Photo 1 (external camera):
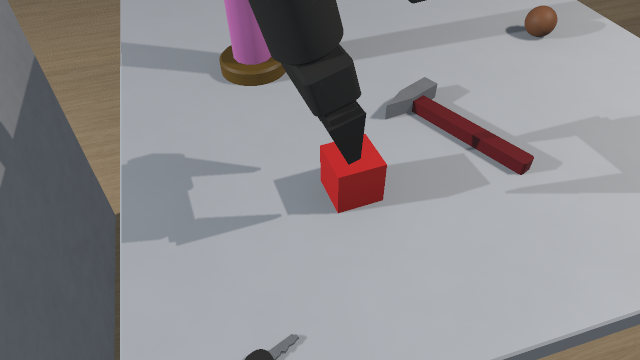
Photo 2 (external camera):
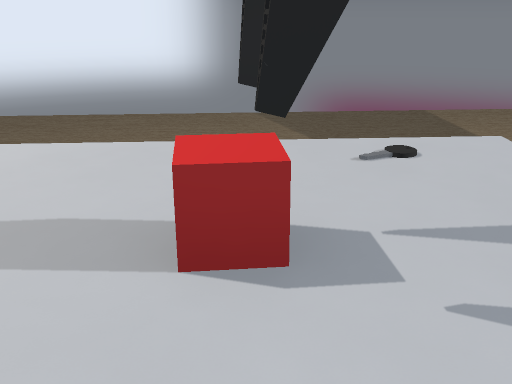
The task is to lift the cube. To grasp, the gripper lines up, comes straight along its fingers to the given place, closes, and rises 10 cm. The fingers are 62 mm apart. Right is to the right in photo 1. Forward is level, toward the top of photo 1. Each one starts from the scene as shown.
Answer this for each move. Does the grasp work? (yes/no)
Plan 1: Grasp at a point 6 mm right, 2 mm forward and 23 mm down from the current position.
yes
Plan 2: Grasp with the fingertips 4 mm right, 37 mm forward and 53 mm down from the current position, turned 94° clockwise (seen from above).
no
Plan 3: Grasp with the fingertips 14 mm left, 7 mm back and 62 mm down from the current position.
no
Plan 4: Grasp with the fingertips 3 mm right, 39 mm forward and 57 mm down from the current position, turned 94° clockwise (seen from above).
no
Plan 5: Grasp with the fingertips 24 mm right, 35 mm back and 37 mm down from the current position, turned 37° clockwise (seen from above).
no
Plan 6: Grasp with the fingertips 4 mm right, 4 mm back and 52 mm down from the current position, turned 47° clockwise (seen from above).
no
